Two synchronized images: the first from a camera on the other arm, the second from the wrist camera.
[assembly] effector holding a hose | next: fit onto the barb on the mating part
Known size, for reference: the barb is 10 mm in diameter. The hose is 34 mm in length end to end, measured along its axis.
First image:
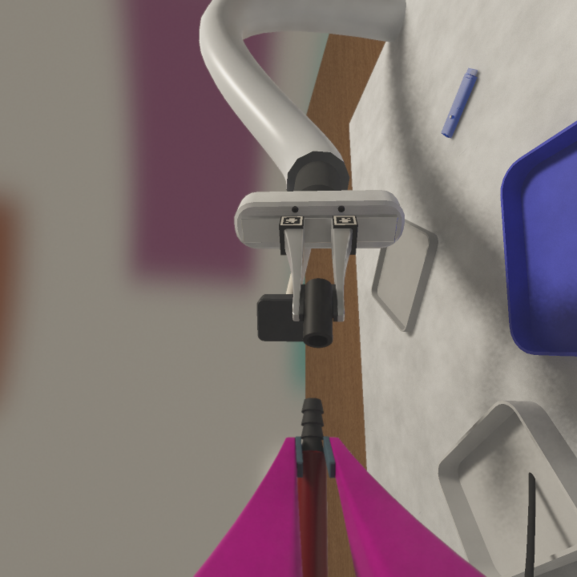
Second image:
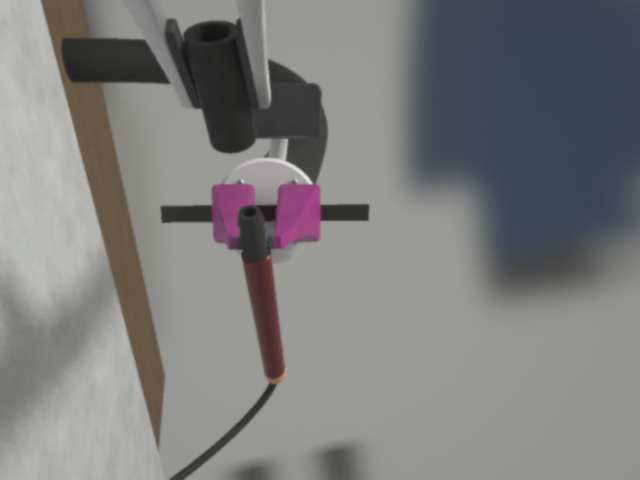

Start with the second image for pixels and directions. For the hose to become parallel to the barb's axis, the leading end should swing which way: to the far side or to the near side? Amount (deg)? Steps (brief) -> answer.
If it were straight, the hose would be seen about 57° from end-on
It's seen about 54° from end-on
Its back end leans 57 - 54 = 3° to the near side, so its leading end points to the far side
So: 3 deg to the near side
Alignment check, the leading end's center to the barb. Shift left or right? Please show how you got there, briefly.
Leading end at (233, 139), barb at (249, 212)
Gap along the axis ≈ 28.1 mm
Pushed straight on, it lands at (244, 205)
Its miss has a component of 3.7 px left
Scale that way ≈ 2.78 px/mm
Offset = 3.7 / 2.78 = 1.3 mm
So: Right
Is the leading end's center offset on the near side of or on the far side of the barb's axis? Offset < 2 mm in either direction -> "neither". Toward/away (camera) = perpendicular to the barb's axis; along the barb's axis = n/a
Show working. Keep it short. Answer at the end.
The second image: leading end at (233, 139), barb at (249, 212)
The first image: leading end at (317, 340), barb at (312, 400)
Let g be the gap along the axis, d the offset away from the second image's camera, and s the offset to the right in the second image
s ≈ -1.3 mm
In the second image it looks 23.6 mm out along the axis: 0.74 g + 0.67 d = 23.6
In the first image it looks 27.9 mm out along the axis: 0.95 g + 0.3 d + 0.06 s = 27.9
Solving: g = 28.1 mm, d = 4.1 mm
So: Far side
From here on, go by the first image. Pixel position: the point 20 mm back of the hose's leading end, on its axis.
(318, 307)
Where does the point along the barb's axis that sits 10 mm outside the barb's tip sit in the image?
(312, 379)
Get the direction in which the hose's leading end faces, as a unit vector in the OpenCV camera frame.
[-0.07, 0.78, -0.62]
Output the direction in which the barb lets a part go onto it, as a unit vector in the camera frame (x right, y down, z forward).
[-0.05, 0.82, -0.57]
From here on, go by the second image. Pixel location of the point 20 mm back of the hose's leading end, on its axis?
(221, 82)
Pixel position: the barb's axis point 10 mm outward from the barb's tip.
(246, 190)
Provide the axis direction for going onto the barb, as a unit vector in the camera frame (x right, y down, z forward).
[0.00, 0.69, 0.72]
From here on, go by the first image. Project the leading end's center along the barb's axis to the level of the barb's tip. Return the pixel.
(317, 398)
